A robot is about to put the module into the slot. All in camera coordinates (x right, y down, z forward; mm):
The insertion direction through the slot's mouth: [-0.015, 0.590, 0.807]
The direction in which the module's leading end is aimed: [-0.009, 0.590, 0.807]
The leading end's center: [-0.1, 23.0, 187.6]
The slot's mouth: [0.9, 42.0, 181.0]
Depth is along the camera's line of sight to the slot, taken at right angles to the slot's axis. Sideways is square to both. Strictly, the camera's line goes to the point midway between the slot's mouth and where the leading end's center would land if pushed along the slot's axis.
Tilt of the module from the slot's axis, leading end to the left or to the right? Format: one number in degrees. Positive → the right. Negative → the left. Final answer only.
0.3

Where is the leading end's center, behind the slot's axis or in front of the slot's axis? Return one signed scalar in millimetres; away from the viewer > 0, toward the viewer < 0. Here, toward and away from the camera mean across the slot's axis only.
19.2

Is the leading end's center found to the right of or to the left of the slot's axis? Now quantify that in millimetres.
left, 1.8 mm
